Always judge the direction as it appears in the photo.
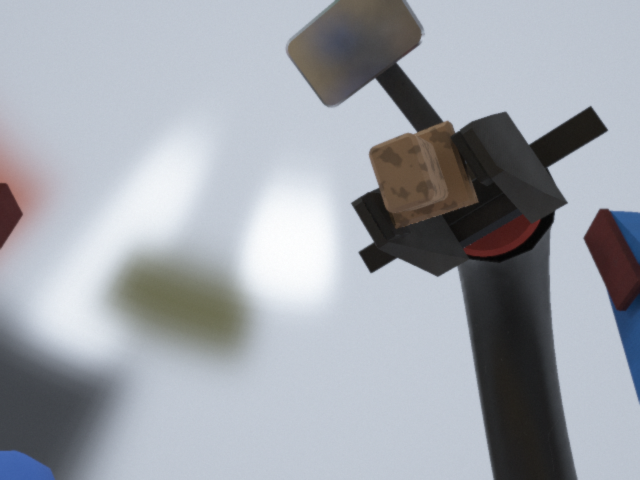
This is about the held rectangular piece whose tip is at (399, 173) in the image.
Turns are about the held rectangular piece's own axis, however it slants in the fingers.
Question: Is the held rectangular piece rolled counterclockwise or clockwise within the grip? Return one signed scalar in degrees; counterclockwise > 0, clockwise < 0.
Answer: -14
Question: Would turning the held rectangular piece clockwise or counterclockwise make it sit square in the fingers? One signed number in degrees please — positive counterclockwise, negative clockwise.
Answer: 14
